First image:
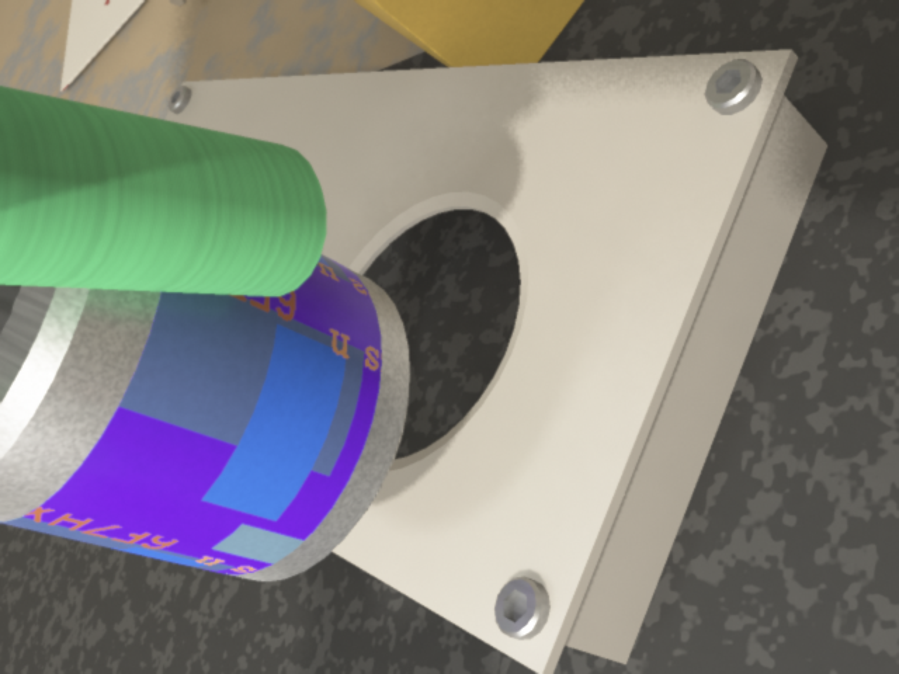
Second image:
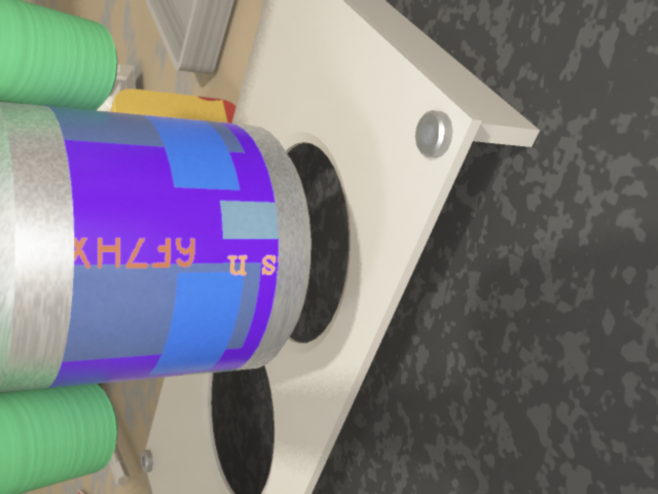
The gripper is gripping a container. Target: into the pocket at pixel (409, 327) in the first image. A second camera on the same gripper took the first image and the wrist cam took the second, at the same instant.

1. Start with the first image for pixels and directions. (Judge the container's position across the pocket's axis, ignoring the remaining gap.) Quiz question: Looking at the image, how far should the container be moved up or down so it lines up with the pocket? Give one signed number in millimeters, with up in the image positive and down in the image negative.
+18.0 mm
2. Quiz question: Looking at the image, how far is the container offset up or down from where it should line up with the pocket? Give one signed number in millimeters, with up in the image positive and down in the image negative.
-18.0 mm
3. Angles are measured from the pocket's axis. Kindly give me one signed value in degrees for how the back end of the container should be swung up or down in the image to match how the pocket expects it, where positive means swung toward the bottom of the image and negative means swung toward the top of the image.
-2°
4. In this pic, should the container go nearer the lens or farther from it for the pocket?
Farther
